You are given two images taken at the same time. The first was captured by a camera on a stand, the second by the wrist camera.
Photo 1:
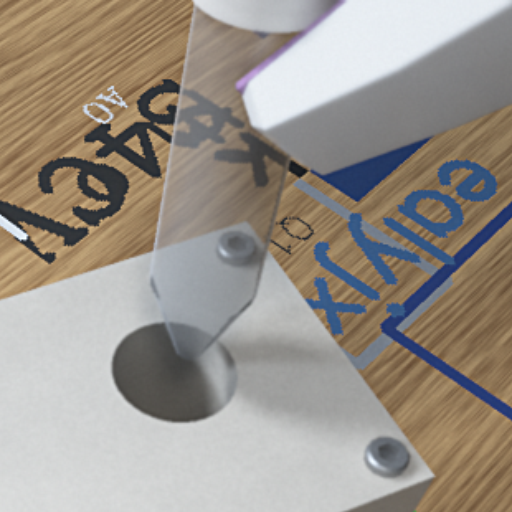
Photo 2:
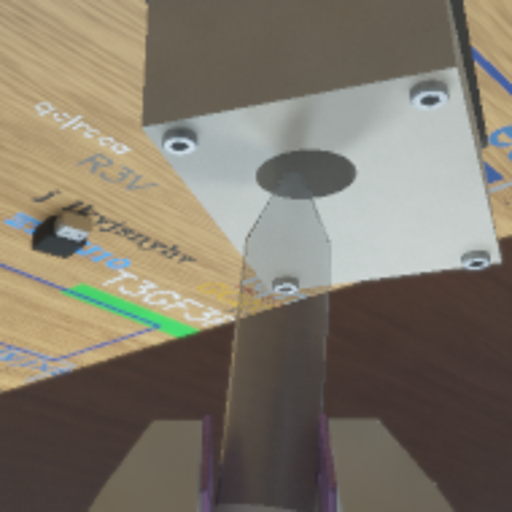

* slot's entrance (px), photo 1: (174, 371)
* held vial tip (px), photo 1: (189, 350)
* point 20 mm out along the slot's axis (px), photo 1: (196, 288)
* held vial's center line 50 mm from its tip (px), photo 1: (244, 82)
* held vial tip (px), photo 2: (294, 177)
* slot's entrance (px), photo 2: (306, 175)
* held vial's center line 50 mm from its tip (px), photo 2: (272, 432)
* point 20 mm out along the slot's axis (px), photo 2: (311, 267)
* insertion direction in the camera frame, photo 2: [0.00, -0.85, 0.53]
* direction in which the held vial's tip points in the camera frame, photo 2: [0.12, -0.85, 0.52]
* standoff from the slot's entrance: 2 mm
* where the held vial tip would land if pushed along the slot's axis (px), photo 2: (293, 169)
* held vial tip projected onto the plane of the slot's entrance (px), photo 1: (187, 357)

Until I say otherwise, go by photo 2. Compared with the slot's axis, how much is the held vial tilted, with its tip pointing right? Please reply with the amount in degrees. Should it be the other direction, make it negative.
7

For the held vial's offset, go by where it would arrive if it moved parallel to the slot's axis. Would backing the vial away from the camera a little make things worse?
No

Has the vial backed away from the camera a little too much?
No

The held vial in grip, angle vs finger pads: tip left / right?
right
